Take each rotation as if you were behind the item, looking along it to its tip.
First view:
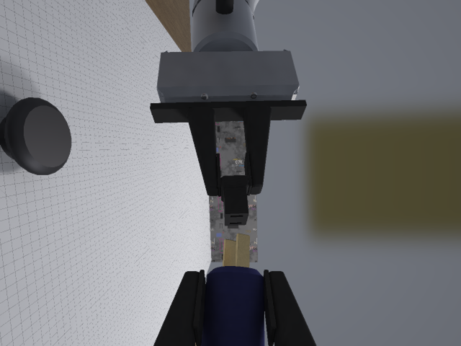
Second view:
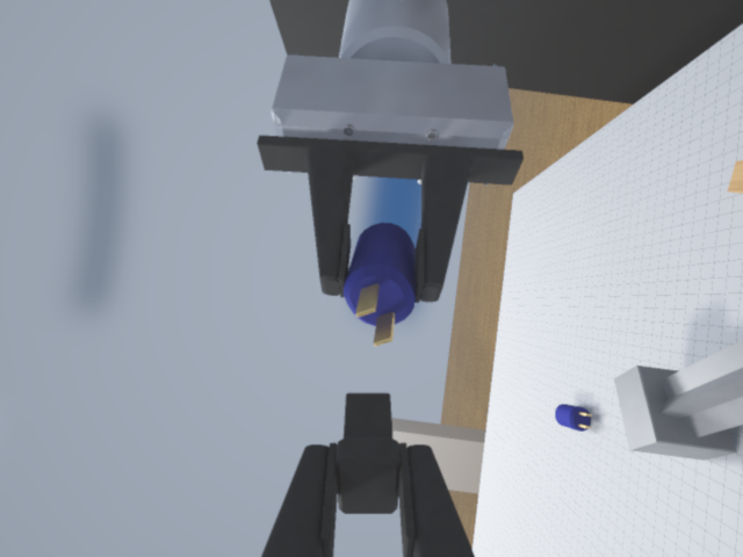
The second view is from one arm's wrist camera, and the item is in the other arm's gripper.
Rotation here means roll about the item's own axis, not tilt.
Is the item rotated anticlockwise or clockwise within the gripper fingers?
Clockwise
